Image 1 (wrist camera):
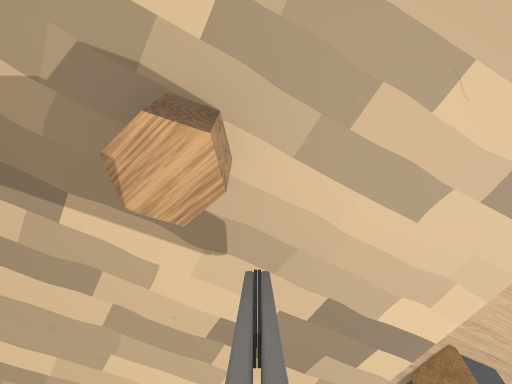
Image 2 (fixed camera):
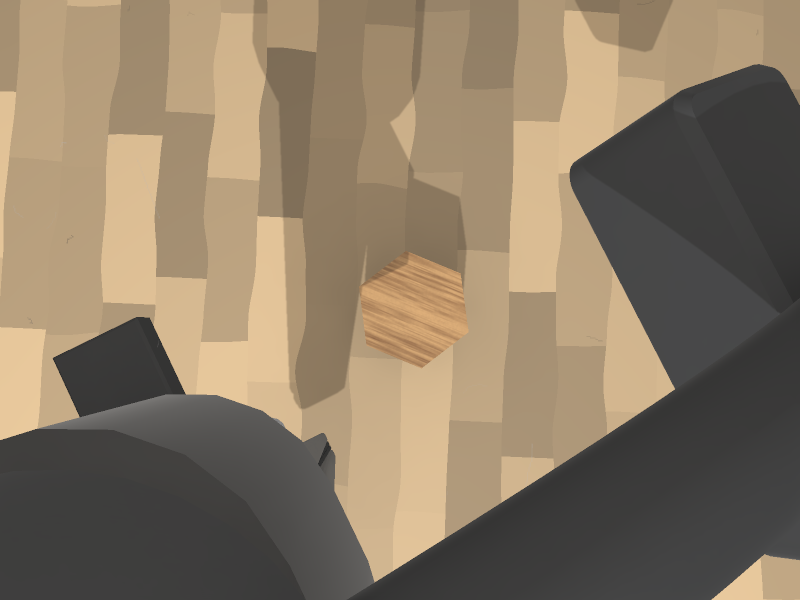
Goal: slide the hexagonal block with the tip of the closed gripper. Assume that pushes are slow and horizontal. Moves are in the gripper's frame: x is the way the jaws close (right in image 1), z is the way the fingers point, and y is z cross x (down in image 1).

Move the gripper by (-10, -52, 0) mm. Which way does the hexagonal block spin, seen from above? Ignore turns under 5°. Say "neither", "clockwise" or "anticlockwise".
anticlockwise

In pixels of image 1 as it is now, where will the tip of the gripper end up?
(227, 161)

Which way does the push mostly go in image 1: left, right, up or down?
up
